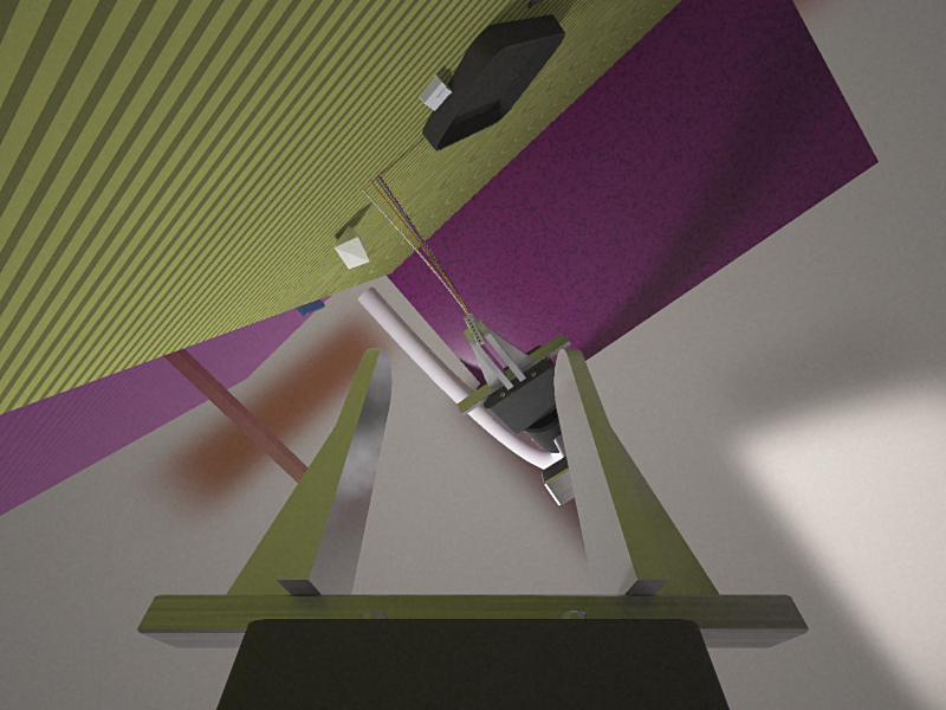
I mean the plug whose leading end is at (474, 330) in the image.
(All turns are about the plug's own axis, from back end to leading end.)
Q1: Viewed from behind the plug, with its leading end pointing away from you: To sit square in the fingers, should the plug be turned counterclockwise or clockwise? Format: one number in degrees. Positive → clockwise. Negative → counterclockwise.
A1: 8

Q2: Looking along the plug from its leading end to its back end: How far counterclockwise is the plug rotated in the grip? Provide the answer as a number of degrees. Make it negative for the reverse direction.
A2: -8
